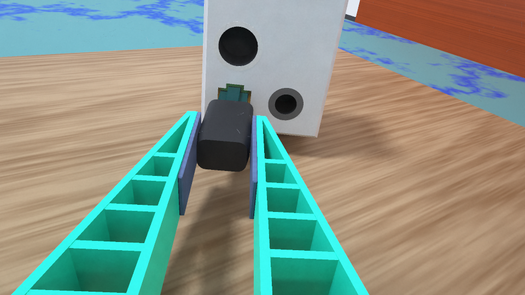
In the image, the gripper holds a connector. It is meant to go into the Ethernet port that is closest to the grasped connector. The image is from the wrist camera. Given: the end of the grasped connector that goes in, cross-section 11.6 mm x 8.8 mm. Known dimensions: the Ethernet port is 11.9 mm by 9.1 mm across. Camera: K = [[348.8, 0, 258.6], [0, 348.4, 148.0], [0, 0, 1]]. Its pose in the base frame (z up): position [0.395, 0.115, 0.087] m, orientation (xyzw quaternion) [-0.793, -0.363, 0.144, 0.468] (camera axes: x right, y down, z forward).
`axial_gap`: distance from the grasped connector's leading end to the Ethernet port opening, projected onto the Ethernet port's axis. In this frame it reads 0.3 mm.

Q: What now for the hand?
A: It's lined up and straight, so guide it straight in.

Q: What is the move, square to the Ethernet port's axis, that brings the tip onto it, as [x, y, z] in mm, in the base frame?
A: [0.0, 0.0, -0.1]

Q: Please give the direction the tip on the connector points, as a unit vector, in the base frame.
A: [-0.70, 0.72, 0.00]
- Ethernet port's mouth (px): (234, 99)
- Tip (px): (233, 99)
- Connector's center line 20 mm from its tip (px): (229, 120)
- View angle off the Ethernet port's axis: 23.8 degrees
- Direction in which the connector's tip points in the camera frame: [0.02, -0.52, 0.85]
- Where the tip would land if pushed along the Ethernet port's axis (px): (233, 98)
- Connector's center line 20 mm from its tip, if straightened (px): (230, 120)
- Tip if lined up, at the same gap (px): (234, 99)
